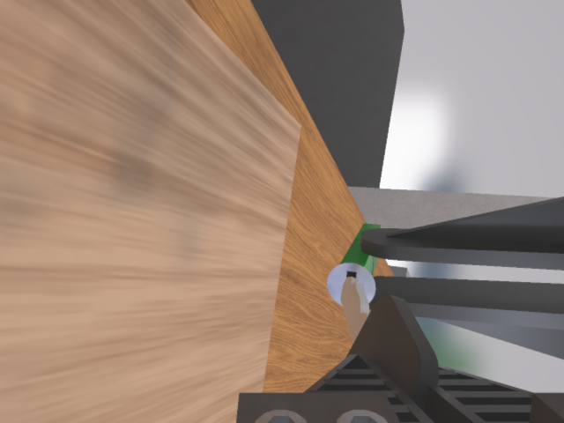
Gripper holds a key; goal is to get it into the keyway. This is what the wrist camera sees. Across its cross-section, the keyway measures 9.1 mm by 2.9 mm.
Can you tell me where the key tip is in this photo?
(348, 282)
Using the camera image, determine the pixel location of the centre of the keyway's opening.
(350, 285)
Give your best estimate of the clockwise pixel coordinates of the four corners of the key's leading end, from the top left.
(346, 277), (354, 279), (350, 287), (342, 284)
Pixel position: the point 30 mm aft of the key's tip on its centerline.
(373, 354)
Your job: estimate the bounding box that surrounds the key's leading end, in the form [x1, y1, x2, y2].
[342, 277, 354, 287]
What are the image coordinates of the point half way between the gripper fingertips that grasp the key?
(376, 363)
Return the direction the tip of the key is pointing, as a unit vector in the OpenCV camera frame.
[-0.01, -0.34, 0.94]
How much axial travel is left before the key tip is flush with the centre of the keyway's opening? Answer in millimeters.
6.4 mm
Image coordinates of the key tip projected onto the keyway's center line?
(347, 294)
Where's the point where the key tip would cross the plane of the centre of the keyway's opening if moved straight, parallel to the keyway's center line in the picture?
(352, 273)
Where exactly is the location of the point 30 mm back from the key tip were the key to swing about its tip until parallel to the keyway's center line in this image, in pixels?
(323, 336)
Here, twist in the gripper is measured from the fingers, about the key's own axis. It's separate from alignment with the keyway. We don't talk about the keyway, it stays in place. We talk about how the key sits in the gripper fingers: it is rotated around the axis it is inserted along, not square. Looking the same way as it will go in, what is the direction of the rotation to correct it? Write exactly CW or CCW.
CCW
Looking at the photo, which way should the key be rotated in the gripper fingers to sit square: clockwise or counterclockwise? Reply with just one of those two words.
counterclockwise
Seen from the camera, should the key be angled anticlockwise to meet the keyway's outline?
Yes
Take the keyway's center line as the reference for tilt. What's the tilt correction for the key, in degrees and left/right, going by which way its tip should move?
20.9° right
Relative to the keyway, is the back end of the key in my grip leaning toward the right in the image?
Yes
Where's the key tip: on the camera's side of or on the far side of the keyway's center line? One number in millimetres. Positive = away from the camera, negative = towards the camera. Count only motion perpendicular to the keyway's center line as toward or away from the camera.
-3.7
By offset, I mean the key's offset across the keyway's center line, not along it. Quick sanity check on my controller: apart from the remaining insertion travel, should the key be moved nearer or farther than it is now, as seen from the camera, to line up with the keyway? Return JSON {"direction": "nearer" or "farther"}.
{"direction": "farther"}
